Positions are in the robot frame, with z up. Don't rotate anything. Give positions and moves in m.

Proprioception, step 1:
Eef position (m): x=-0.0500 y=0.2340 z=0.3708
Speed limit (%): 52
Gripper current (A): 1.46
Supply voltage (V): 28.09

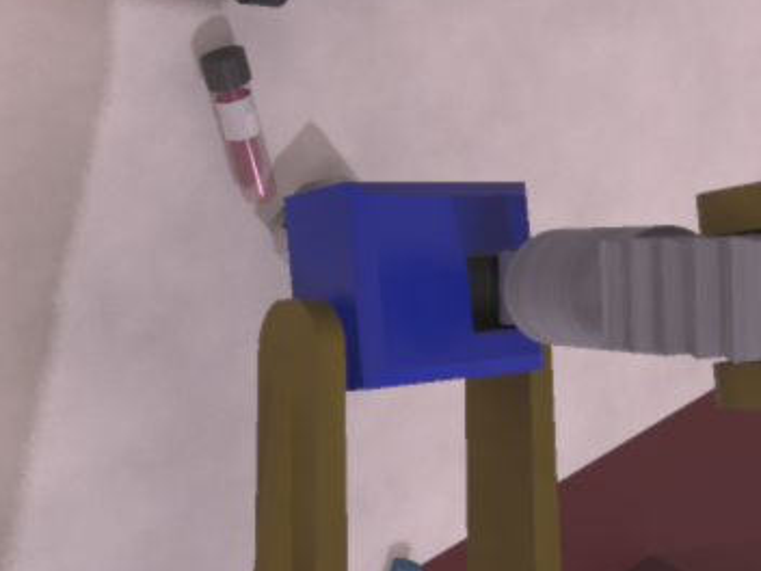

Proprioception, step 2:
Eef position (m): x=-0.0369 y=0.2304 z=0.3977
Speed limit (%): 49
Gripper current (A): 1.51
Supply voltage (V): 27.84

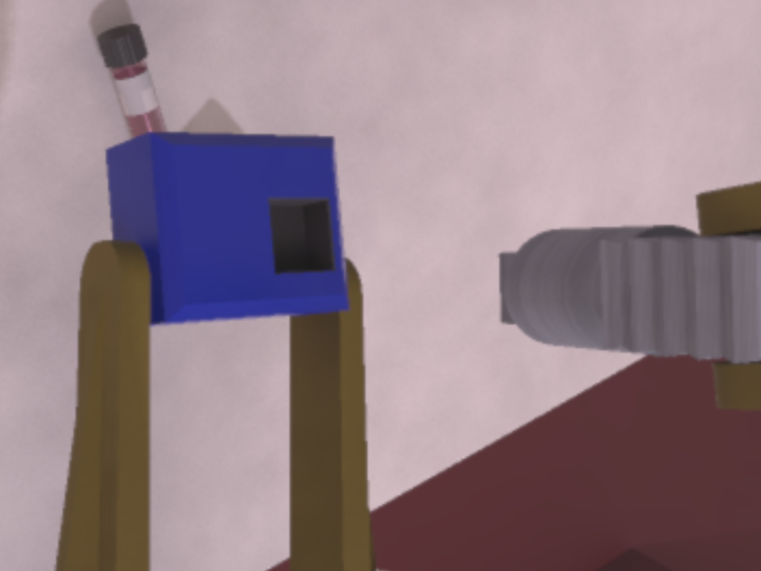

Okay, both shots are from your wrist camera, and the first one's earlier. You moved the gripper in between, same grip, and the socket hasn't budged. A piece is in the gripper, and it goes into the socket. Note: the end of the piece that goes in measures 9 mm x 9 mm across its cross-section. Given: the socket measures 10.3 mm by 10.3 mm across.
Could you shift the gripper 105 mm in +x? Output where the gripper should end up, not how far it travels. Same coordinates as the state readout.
x=0.0681 y=0.2304 z=0.3977

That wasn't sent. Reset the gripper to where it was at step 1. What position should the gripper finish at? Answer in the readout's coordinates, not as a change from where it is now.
x=-0.0500 y=0.2340 z=0.3708
